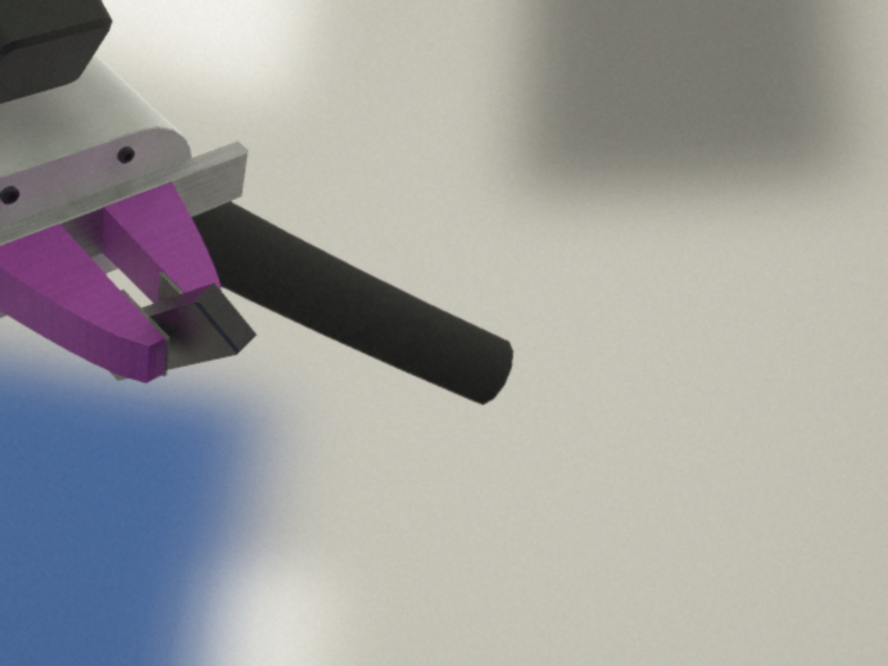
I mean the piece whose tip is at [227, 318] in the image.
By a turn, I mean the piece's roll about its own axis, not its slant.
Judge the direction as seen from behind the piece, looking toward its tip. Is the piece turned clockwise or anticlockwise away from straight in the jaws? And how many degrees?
Clockwise, 16.2 deg
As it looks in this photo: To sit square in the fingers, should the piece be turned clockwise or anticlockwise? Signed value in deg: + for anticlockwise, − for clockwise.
-16.2
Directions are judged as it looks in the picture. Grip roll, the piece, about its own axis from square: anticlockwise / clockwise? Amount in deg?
Anticlockwise, 16.2 deg
